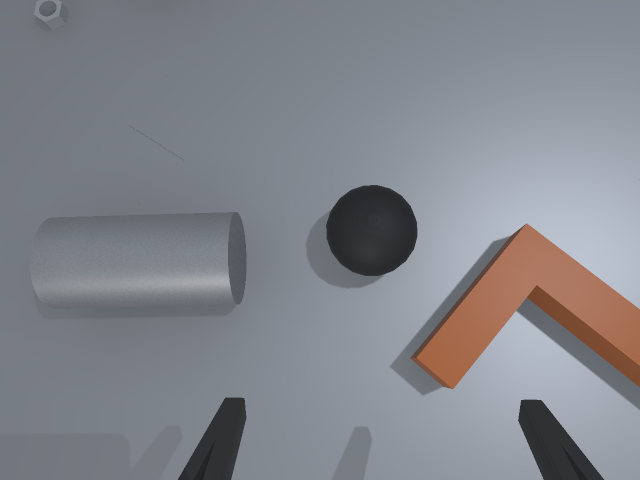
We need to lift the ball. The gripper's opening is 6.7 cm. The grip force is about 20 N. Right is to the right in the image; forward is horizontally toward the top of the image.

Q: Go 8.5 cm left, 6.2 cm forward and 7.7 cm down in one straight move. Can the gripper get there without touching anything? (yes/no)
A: no
